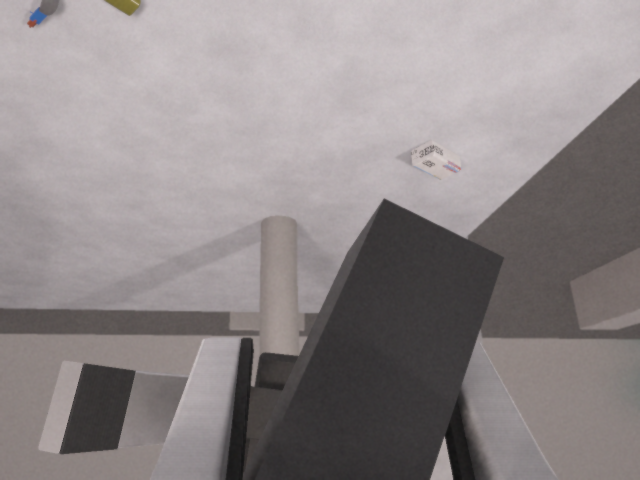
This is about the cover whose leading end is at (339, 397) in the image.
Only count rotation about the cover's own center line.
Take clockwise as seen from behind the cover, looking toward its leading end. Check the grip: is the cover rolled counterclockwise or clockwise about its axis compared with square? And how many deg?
clockwise, 25°
